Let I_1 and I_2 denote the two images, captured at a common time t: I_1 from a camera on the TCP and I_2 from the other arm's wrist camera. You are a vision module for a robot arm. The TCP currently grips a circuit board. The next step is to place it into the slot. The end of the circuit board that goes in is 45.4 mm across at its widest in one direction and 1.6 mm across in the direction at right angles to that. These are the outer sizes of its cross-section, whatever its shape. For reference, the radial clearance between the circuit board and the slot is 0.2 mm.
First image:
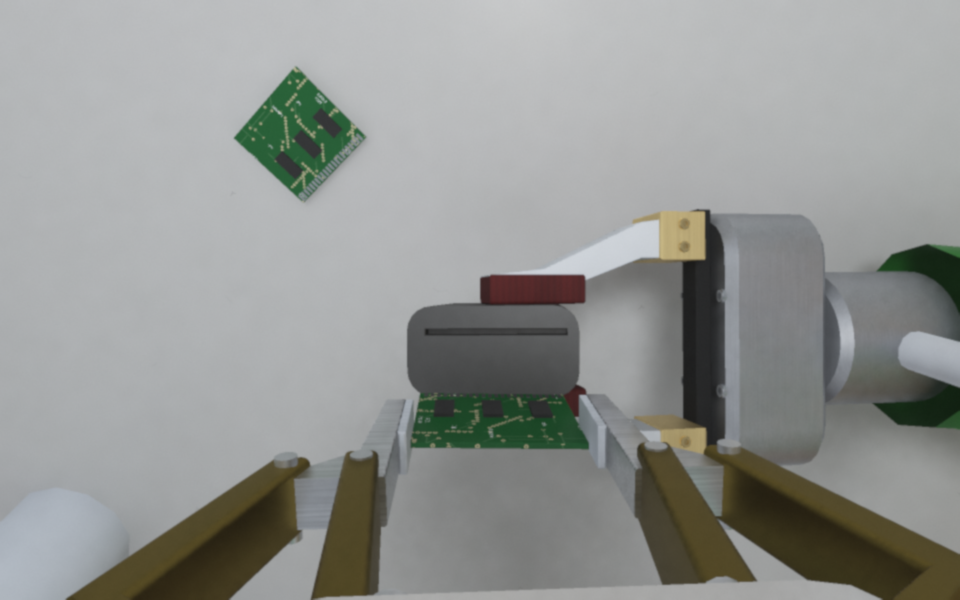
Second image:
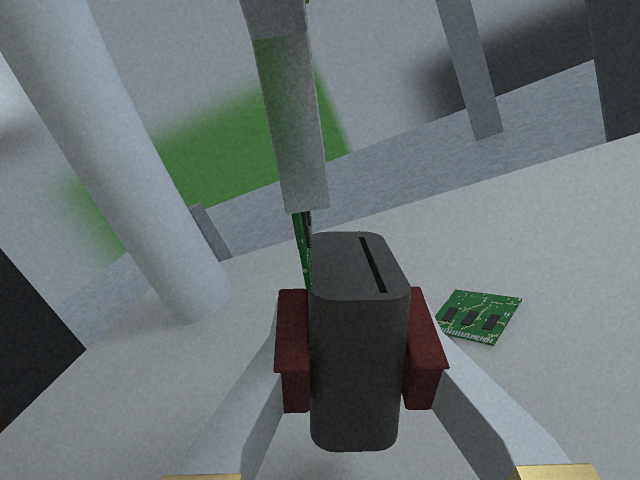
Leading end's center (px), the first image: [491, 396]
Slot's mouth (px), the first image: [495, 331]
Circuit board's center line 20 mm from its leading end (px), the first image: [495, 416]
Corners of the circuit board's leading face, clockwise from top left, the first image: [421, 392], [561, 394], [561, 399], [421, 397]
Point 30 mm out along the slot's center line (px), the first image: [487, 338]
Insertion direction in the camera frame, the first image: [0.10, -0.01, 1.00]
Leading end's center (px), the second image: [309, 250]
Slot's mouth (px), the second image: [370, 259]
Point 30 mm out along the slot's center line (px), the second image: [375, 169]
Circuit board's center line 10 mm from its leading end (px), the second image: [305, 223]
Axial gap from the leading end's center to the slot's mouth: 3.2 mm
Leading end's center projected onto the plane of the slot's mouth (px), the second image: [309, 259]
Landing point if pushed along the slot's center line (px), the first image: [492, 394]
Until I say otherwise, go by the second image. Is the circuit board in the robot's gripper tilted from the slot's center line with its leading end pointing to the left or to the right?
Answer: Right
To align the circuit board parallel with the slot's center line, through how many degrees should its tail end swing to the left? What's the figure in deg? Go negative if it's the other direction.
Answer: -7
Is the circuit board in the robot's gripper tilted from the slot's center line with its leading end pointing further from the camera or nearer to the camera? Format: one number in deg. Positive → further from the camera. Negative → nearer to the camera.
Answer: +8
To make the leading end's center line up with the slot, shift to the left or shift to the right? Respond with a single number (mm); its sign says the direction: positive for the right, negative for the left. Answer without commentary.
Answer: +20.2
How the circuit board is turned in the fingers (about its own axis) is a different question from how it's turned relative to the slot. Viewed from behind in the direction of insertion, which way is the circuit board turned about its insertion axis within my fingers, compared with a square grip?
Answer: Clockwise
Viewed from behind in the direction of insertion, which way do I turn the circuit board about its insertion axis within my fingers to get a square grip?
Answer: Anticlockwise
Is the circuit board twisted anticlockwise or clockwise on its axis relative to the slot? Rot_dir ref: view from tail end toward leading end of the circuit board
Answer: Clockwise
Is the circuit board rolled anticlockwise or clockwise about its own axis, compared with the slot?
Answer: Clockwise
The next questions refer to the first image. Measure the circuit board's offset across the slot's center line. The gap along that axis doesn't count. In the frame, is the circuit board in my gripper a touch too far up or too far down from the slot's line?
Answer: down
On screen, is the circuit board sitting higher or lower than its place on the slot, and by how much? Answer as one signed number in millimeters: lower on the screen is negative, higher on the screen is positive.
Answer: -20.2 mm
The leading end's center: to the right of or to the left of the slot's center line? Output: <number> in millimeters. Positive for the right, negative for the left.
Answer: -1.0
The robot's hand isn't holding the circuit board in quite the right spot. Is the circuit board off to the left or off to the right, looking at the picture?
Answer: It's off to the left.
